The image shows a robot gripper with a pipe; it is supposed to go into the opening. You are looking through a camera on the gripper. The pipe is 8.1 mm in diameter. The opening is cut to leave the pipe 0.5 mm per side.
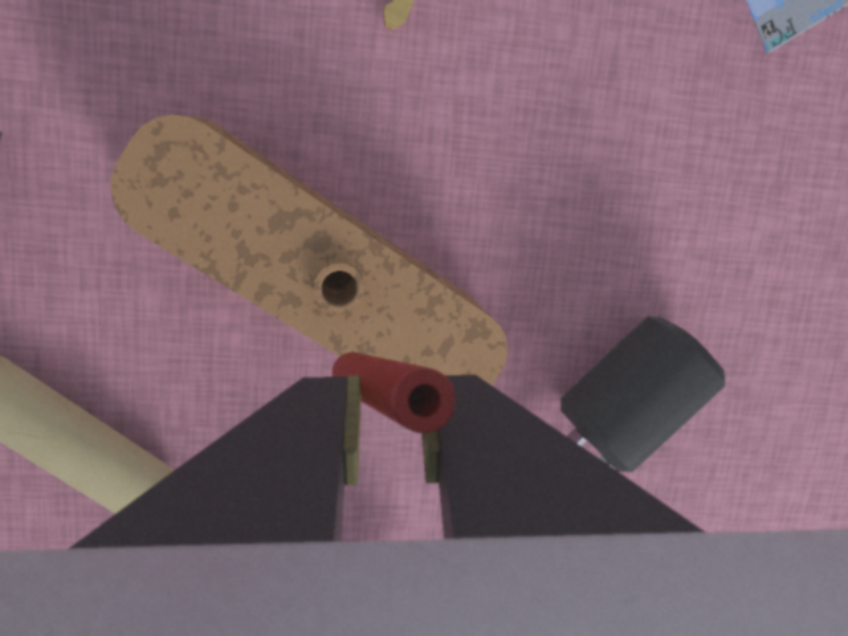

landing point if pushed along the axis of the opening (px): (341,315)
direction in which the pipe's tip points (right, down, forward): [-0.25, 0.00, 0.97]
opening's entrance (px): (339,288)
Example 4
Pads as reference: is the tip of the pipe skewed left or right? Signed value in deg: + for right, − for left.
-11.5
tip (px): (352,372)
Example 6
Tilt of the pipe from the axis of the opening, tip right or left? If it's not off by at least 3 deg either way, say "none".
left
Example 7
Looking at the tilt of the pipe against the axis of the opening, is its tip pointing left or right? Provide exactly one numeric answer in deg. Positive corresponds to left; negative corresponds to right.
6.1
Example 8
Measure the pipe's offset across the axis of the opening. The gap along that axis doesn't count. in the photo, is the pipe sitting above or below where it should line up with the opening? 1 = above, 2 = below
2
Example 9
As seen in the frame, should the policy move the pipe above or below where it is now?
Above
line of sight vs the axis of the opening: 12.6 deg
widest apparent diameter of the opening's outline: 36 px
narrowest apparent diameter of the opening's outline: 35 px
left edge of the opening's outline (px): (321,289)
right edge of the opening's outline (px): (357,287)
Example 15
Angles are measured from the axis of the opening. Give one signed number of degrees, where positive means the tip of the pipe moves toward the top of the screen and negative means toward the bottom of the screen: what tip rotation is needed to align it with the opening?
15.0
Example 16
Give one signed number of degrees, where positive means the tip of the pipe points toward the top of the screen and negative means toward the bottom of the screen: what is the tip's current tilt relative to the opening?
-15.0
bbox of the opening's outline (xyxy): [321, 270, 357, 305]
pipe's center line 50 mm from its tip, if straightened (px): (375,496)
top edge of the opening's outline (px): (338,270)
